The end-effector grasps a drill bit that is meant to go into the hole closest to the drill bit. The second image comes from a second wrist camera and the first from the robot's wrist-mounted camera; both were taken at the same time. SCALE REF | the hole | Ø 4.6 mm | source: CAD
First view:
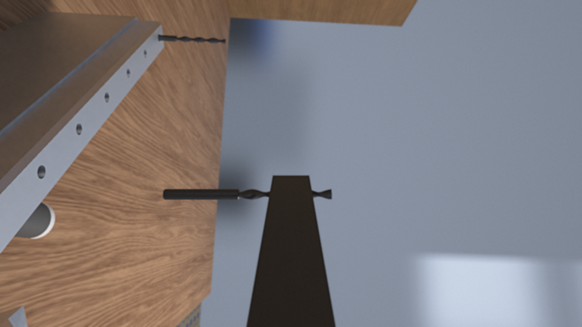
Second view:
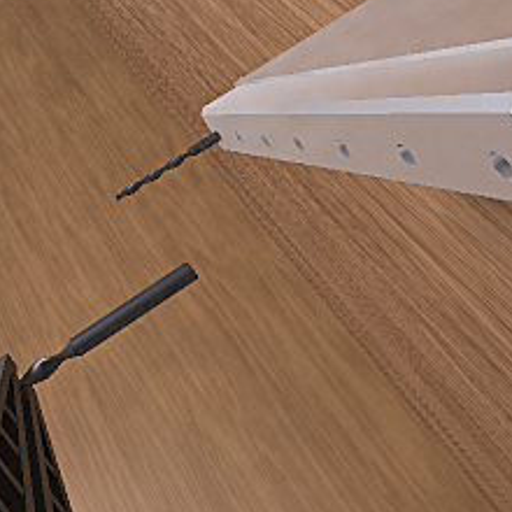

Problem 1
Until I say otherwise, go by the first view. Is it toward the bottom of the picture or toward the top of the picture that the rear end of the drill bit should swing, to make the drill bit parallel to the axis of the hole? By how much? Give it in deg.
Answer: Down, 2°
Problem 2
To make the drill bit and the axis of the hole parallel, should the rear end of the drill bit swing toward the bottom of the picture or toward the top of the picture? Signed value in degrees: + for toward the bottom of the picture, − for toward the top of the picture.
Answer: 2
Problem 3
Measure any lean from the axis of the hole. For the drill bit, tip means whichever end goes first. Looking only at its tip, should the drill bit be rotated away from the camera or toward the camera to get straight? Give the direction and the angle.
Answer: Toward the camera, 2°
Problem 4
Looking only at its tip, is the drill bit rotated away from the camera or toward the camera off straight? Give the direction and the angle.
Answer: Away from the camera, 2°
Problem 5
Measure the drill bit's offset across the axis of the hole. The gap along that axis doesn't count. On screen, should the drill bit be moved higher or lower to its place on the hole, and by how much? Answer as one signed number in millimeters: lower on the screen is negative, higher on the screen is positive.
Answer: +5.6 mm
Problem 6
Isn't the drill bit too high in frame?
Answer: No
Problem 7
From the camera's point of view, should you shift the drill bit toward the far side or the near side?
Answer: The far side
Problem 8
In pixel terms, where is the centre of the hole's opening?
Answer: (41, 172)
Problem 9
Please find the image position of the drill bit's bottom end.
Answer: (164, 194)
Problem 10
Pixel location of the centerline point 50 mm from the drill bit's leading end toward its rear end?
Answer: (316, 194)
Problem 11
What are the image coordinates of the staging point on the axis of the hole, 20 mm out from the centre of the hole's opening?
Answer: (102, 174)
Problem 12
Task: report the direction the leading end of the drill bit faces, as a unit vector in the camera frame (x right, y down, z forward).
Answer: [-1.00, 0.00, 0.00]
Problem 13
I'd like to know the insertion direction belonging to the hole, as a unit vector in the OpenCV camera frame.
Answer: [-1.00, -0.04, -0.03]
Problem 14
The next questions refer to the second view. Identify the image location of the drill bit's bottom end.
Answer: (193, 269)
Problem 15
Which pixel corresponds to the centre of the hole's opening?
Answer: (406, 155)
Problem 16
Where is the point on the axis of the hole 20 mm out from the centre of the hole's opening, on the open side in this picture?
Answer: (303, 216)
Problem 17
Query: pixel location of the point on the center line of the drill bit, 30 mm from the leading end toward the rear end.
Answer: (48, 365)
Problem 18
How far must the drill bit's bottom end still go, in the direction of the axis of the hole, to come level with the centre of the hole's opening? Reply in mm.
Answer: 41.2 mm
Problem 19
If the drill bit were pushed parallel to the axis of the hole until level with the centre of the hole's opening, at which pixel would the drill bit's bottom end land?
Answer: (409, 140)
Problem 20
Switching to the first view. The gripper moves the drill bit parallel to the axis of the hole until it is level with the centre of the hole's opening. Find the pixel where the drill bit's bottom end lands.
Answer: (36, 189)
